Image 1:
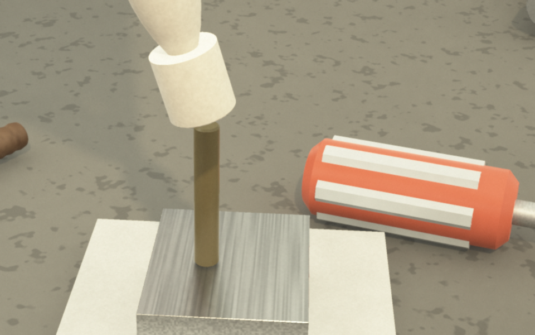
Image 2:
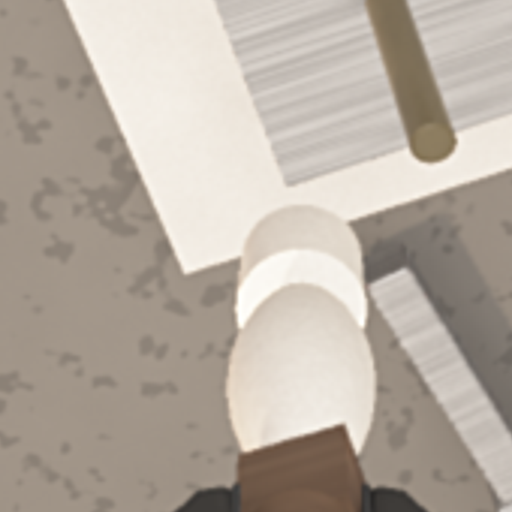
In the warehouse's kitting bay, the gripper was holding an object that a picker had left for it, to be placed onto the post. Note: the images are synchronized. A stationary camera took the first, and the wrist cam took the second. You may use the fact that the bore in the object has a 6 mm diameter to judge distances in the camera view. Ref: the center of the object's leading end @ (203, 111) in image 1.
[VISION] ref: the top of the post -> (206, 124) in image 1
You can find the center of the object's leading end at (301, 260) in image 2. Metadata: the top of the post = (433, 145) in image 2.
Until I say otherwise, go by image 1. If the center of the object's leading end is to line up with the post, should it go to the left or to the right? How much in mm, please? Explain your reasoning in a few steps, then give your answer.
Leading end at (203, 111), post at (206, 124)
Gap along the axis ≈ 11.5 mm
Pushed straight on, it lands at (203, 164)
Its miss has a component of 3.6 px to the left
Scale that way ≈ 4.93 px/mm
Offset = 3.6 / 4.93 = 0.7 mm
Answer: Right, 0.7 mm
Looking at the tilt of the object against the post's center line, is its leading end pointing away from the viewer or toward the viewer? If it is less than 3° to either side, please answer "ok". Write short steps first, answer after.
If it were straight, the object would be seen about 65° from end-on
It's seen about 65° from end-on
Its tail end leans 65 - 65 = 0°
Answer: ok
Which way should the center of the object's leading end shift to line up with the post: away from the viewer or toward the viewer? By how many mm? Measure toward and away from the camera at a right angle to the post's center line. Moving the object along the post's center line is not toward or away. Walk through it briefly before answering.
Image 1: leading end at (203, 111), post at (206, 124)
Image 2: leading end at (301, 260), post at (433, 145)
Let g be the gap along the axis, d the offset away from image 1's camera, and s the offset to the right in image 1
s ≈ -0.7 mm
In image 1 it looks 2.6 mm out along the axis: 0.9 g + 0.44 d = 2.6
In image 2 it looks -17.6 mm across the axis (right is positive): 1.0 d + 0.09 s = -17.6
Solving: g = 11.5 mm, d = -17.5 mm
Answer: Away, 17.5 mm
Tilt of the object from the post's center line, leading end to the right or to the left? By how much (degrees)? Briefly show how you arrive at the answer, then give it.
Leading end at (203, 111)
20 mm back along its center line: (171, 15)
If it were straight, that would be at (203, 11)
The difference has a component of 31.1 px to the left
At about 5.53 px/mm, that's 31.1 / 5.53 = 5.6 mm
Its tail end leans asin(5.6 / 20) = 16° that way, so its leading end points to the right
Answer: Right, 16°
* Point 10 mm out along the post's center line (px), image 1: (206, 81)
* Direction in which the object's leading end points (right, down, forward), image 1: [0.25, 0.84, 0.48]
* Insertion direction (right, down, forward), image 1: [-0.03, 0.88, 0.48]
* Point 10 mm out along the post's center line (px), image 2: (450, 195)
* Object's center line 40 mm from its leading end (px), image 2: (301, 435)
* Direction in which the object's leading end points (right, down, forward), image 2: [0.00, -0.25, 0.97]
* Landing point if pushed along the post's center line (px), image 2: (289, 199)
